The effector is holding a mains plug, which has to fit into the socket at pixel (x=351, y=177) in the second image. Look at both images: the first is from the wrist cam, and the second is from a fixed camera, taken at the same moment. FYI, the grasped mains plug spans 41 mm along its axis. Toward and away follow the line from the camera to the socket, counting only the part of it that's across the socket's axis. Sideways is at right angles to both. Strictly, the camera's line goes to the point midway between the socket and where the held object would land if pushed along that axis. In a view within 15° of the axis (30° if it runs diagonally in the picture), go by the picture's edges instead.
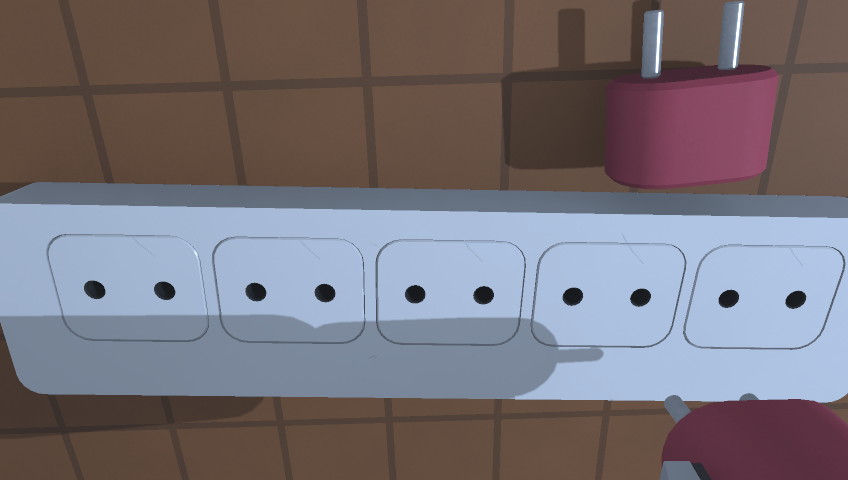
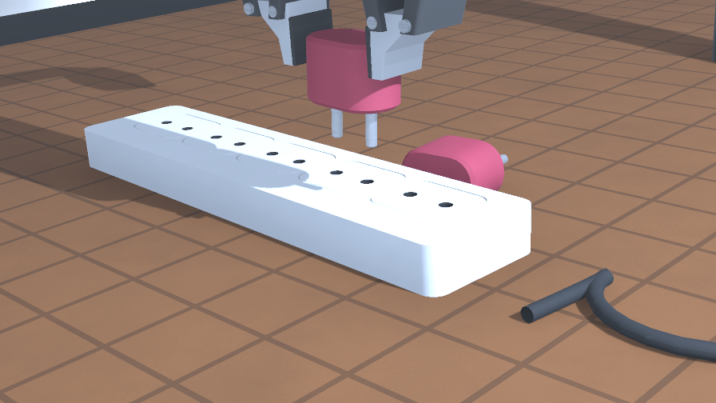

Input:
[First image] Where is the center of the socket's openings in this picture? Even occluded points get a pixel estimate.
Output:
(606, 297)
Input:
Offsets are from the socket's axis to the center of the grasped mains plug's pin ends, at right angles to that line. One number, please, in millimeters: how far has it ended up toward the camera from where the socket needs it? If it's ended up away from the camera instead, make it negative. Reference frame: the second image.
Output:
+26.1 mm
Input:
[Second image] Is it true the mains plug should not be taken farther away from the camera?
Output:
No
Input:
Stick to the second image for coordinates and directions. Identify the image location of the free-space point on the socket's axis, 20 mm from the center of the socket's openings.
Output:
(349, 131)
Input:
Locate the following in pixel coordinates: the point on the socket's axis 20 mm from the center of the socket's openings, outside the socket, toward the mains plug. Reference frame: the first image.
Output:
(633, 335)
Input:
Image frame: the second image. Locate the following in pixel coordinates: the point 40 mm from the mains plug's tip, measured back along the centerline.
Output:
(352, 40)
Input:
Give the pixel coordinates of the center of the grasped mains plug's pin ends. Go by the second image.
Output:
(354, 141)
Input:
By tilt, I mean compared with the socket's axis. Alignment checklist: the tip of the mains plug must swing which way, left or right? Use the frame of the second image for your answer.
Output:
right
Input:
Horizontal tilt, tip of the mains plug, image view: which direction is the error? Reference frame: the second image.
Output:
Left
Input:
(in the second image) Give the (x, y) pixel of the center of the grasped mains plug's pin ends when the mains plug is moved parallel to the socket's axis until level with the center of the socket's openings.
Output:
(357, 197)
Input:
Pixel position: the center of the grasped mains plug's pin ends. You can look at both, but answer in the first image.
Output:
(708, 400)
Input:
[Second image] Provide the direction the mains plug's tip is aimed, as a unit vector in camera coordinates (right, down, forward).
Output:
[0.01, 0.94, 0.35]
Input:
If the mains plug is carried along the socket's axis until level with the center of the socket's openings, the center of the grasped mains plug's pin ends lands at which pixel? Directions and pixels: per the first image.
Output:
(668, 347)
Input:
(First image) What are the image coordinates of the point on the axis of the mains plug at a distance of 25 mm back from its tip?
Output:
(773, 476)
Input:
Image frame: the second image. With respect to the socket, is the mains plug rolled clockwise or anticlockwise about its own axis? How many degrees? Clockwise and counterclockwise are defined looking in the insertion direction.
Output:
anticlockwise, 1 deg
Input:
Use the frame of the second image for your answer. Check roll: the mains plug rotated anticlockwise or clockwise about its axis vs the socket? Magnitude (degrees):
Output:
anticlockwise, 1 deg
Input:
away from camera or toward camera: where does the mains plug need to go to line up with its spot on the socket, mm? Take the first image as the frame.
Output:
toward camera, 25.5 mm
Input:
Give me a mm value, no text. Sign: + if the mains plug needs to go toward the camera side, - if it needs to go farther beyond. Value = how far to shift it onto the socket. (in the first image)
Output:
25.5
